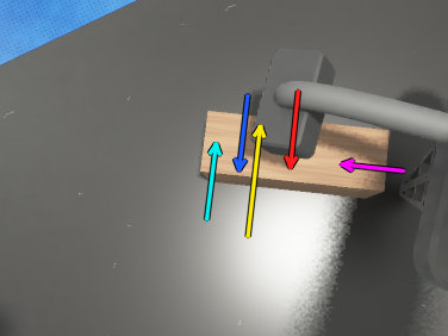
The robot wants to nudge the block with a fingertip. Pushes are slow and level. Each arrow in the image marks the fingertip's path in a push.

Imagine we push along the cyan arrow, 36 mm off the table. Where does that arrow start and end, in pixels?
From (206, 219) to (216, 144)

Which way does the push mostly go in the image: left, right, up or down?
up

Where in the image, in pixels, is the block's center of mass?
(292, 158)

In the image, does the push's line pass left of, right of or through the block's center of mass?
Left of it

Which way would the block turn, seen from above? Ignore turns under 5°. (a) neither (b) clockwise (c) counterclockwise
b
